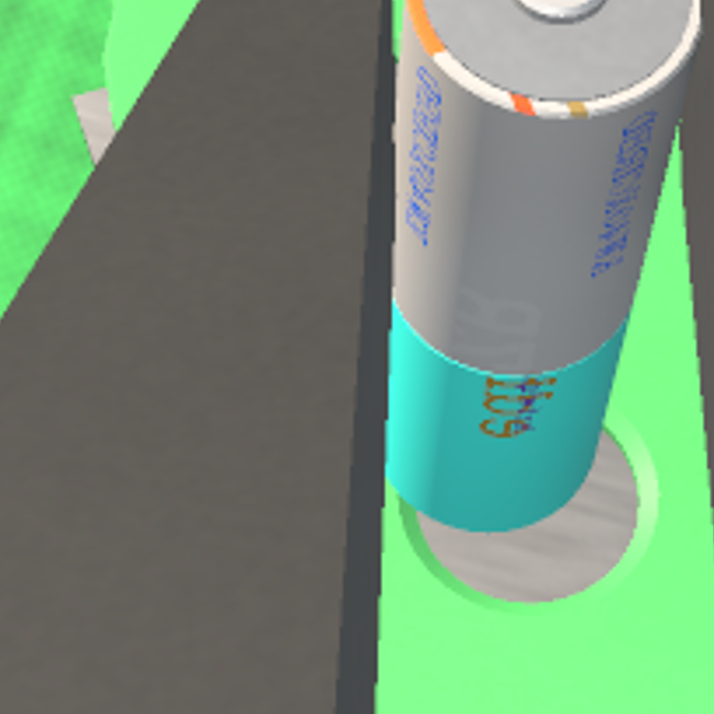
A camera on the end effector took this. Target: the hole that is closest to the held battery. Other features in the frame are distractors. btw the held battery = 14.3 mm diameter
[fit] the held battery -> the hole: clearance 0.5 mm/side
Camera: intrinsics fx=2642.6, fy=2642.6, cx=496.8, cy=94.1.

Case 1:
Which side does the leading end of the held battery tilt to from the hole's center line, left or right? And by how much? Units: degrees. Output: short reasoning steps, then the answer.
Leading end at x=484, y=429
30 mm back along its center line: x=523, y=194
If it were straight, that would be at x=511, y=187
The difference has a component of 12.3 px right
At about 18.7 px/mm, that's 12.3 / 18.7 = 0.7 mm
Its rear end leans asin(0.7 / 30) = 1° that way, so its leading end points left
Answer: left, 1 deg

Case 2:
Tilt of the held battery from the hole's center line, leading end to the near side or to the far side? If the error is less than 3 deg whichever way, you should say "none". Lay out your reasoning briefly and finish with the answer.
Leading end at x=484, y=429
30 mm back along its center line: x=523, y=194
If it were straight, that would be at x=511, y=187
The difference has a component of 5.3 px to the near side
At about 16.08 px/mm, that's 5.3 / 16.08 = 0.3 mm
Its rear end leans asin(0.3 / 30) = 1° that way, so its leading end points to the far side
Answer: none

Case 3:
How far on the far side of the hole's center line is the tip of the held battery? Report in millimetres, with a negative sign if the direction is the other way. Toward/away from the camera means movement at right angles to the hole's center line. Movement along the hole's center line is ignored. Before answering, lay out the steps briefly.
Leading end at x=484, y=429, hole at x=528, y=491
Gap along the axis ≈ 13.6 mm
Pushed straight in, it lands at x=475, y=516
Its miss has a component of 31.2 px to the near side
Scale that way ≈ 13.67 px/mm
Offset = 31.2 / 13.67 = 2.3 mm
Answer: -2.3
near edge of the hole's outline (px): x=515, y=597
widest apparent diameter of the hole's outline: 226 px
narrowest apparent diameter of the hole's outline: 206 px
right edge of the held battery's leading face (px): x=596, y=445
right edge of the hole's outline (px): x=640, y=506
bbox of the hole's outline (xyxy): [415, 390, 641, 598]
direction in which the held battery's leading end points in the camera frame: [-0.07, 0.53, 0.85]
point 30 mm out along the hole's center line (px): x=560, y=279
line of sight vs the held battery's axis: 25 deg
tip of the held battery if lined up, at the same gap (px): x=541, y=403
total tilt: 1 deg
